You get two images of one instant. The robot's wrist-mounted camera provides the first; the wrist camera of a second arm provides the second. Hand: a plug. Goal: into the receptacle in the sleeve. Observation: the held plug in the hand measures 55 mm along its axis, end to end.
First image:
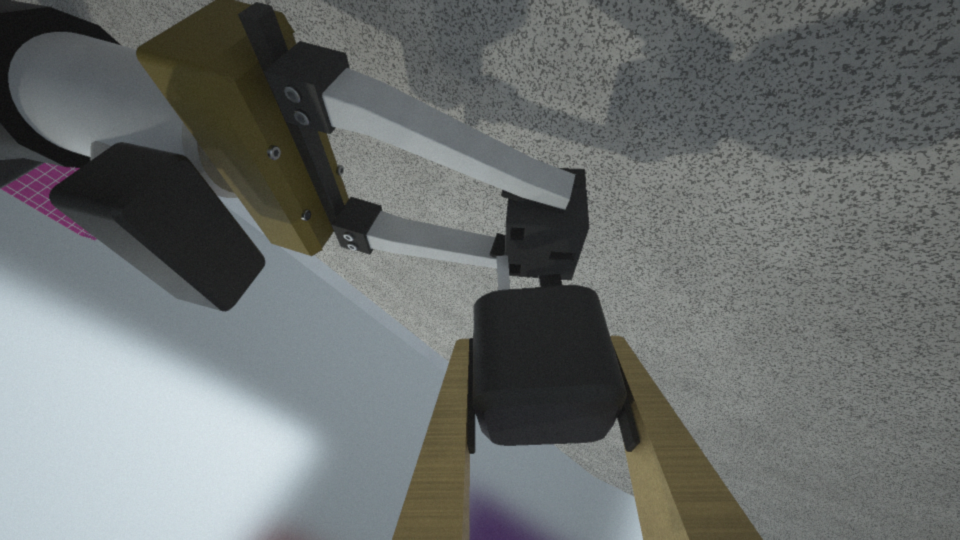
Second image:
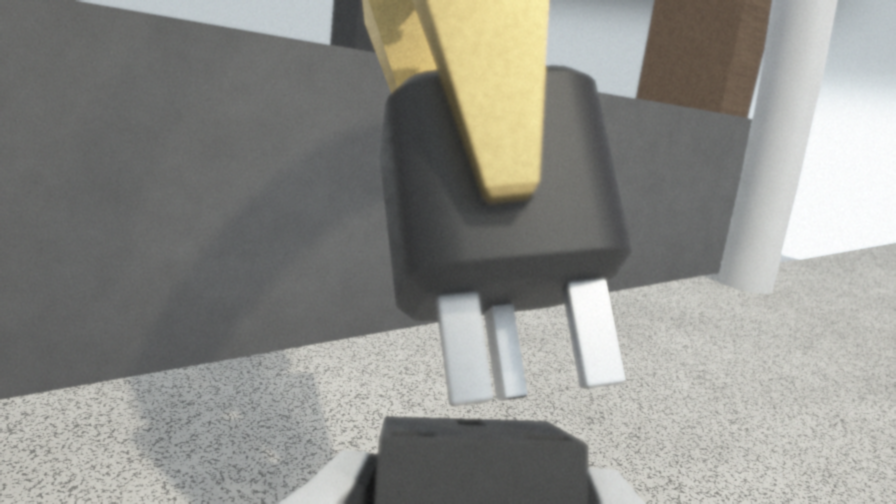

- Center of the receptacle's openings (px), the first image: (541, 255)
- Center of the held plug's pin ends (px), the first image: (529, 278)
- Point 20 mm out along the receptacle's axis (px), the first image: (540, 302)
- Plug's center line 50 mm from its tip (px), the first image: (546, 410)
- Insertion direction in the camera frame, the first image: [0.11, -0.83, 0.54]
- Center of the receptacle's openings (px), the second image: (474, 427)
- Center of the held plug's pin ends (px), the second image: (522, 397)
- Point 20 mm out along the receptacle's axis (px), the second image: (477, 315)
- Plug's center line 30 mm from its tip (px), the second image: (496, 233)
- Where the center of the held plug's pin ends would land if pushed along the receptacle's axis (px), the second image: (521, 432)
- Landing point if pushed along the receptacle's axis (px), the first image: (529, 266)

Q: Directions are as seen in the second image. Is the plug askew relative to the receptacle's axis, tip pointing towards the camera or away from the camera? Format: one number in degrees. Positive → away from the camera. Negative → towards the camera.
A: -5.5

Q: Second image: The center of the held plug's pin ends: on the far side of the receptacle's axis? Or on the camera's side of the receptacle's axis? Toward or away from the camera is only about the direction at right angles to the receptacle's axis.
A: Camera's side

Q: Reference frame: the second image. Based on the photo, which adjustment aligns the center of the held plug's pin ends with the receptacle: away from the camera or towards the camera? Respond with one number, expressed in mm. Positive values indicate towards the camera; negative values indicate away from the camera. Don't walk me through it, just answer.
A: -2.6

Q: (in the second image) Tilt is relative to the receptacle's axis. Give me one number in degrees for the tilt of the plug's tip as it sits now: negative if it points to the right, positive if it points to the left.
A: -10.1°

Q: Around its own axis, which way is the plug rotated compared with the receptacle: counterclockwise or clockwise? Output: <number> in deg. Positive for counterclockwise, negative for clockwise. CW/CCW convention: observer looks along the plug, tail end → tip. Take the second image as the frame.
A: 4.8
